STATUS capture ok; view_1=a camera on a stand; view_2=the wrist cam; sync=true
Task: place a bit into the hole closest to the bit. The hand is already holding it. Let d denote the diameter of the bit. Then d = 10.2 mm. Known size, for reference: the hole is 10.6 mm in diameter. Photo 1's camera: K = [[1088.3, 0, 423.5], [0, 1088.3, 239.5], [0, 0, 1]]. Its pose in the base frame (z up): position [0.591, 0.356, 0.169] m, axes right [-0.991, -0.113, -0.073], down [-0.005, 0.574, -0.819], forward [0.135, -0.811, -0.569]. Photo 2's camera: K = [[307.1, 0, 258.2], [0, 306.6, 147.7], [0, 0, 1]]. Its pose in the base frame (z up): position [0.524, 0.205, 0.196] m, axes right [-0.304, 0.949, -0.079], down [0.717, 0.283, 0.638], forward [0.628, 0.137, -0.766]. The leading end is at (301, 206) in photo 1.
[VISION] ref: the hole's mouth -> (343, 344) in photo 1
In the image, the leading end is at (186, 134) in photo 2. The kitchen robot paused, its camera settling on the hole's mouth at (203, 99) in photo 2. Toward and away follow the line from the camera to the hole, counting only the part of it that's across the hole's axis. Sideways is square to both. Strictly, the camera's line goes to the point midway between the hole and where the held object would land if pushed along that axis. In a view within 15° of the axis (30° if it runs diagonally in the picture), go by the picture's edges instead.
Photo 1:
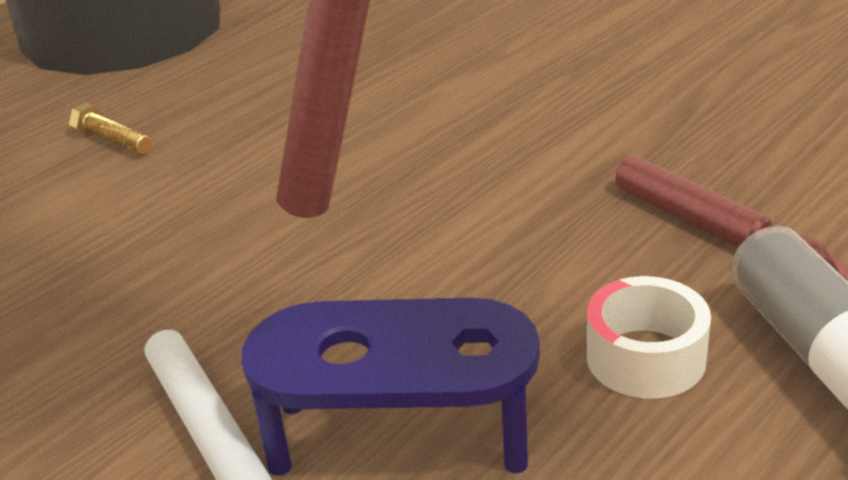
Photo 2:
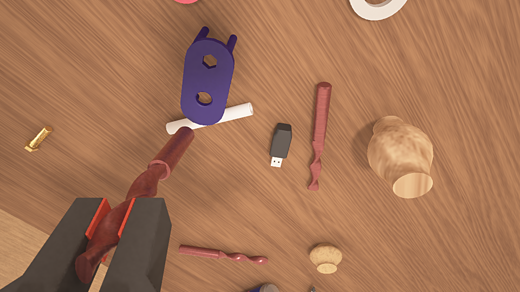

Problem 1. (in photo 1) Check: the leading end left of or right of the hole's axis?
left

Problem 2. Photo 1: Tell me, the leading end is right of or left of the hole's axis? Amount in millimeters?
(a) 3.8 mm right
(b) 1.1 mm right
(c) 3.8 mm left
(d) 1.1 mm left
c

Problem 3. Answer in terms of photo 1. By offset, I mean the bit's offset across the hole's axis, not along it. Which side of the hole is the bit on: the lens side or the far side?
the far side

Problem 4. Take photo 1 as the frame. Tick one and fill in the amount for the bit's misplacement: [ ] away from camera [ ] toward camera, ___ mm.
Away from camera, 3.3 mm

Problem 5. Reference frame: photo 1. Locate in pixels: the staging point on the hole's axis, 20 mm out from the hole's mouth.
(331, 265)

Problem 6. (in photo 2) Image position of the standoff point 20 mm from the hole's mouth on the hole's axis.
(196, 116)

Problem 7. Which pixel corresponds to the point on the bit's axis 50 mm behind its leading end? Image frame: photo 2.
(155, 175)

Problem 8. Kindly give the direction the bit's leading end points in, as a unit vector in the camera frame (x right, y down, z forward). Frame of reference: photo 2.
[0.05, -0.39, 0.92]

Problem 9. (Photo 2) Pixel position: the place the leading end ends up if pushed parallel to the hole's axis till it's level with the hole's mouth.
(199, 104)

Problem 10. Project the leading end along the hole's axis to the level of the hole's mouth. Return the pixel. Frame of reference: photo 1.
(323, 337)

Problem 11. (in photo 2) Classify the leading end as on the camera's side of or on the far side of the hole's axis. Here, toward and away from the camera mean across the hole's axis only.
far side

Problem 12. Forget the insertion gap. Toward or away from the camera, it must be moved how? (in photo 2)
Toward the camera
